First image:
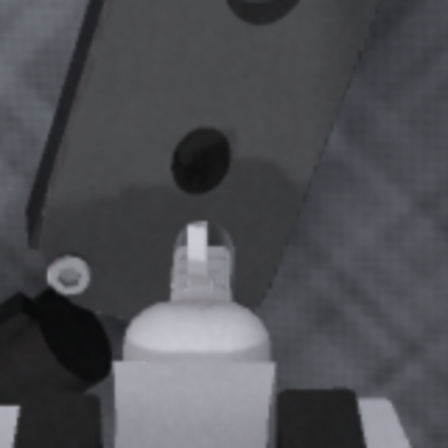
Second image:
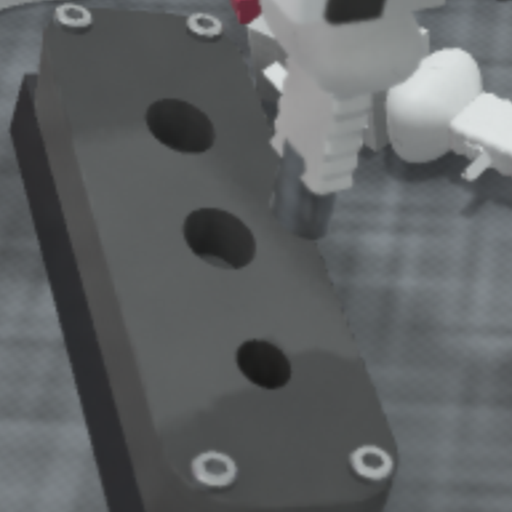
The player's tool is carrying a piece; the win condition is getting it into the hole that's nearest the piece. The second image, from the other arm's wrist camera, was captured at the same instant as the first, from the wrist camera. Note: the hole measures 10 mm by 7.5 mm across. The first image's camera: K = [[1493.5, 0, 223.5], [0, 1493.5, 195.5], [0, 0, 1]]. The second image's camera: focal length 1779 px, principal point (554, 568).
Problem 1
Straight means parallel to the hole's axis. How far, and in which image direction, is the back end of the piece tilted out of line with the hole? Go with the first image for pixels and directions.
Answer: 2° to the left
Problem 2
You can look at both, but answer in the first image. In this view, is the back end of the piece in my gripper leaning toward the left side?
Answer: Yes
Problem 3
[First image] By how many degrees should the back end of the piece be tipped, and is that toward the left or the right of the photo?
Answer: 2°, toward the right.
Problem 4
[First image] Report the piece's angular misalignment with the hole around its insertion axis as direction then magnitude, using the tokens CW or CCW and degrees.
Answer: CCW 18
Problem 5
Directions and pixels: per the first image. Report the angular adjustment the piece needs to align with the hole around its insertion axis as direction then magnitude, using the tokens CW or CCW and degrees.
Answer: CW 18
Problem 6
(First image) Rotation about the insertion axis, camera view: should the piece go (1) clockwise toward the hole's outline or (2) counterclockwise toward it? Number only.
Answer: 1
